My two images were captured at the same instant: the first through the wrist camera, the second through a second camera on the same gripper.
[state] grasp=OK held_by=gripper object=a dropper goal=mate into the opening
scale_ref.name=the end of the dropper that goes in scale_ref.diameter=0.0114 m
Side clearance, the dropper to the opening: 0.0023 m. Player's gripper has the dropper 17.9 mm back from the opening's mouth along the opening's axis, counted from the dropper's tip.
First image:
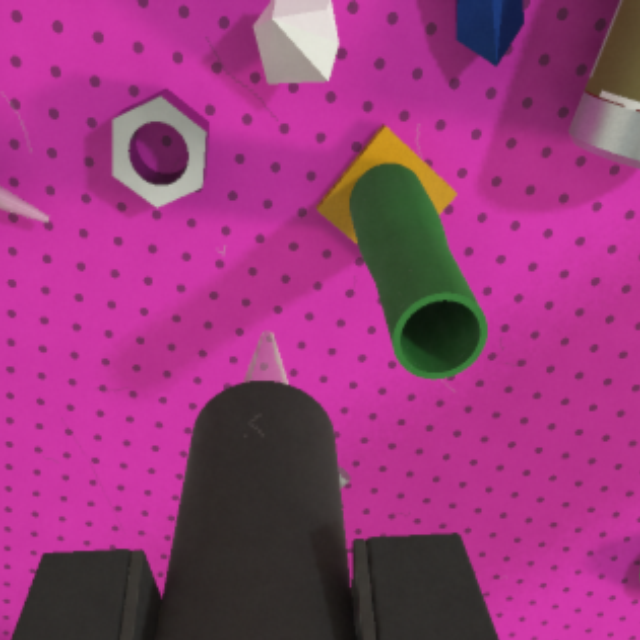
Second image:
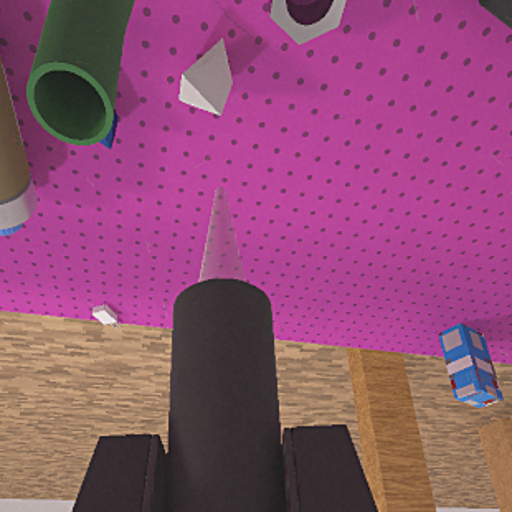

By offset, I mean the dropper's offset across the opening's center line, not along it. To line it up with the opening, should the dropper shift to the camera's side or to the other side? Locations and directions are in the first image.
the other side
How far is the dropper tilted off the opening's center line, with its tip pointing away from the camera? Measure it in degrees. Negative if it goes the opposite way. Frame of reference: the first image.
0
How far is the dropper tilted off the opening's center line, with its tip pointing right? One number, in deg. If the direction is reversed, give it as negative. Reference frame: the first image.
0
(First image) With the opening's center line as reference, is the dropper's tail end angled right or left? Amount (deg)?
0°
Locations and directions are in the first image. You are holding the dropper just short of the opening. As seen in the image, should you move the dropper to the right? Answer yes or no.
Yes
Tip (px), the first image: (267, 336)
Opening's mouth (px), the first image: (439, 337)
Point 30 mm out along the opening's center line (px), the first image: (470, 415)
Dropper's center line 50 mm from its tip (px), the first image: (260, 517)
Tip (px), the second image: (220, 191)
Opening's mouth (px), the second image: (70, 107)
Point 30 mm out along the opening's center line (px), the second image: (51, 200)
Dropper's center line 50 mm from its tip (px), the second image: (223, 382)
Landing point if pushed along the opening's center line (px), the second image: (219, 140)
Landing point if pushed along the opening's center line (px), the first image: (268, 296)
